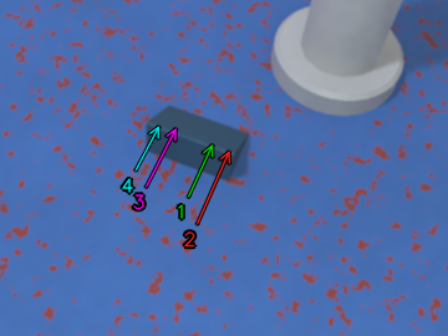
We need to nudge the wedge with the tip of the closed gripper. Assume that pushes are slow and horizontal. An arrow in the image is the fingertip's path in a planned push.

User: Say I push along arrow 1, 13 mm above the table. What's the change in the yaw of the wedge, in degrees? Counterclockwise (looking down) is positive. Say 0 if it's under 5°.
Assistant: 26
